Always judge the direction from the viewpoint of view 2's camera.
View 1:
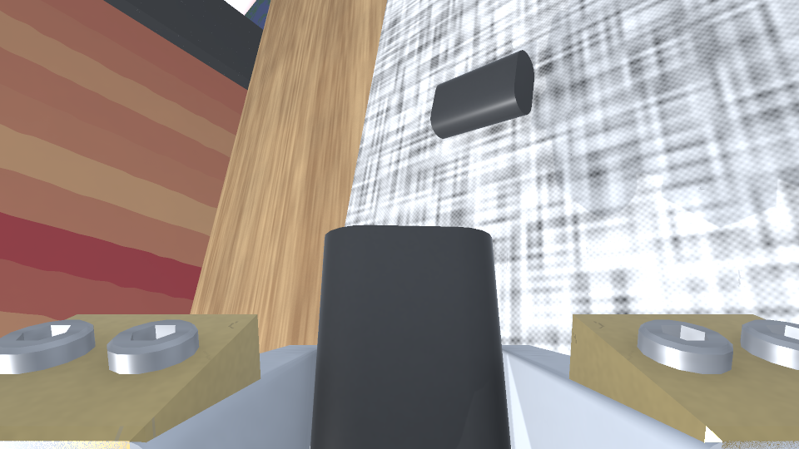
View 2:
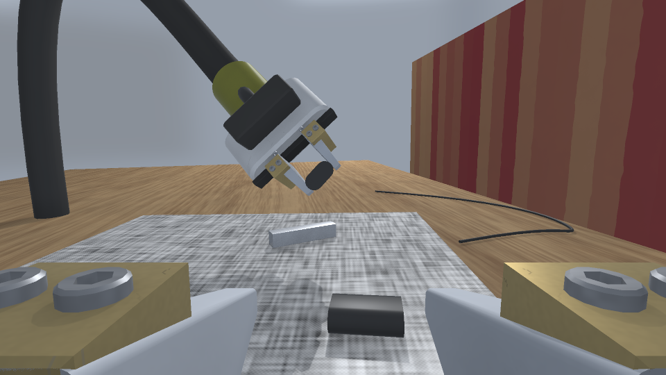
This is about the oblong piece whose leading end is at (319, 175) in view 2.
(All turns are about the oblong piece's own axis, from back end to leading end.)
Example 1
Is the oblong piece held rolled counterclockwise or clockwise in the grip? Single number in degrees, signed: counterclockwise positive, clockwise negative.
4

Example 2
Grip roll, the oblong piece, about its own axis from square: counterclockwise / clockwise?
Counterclockwise
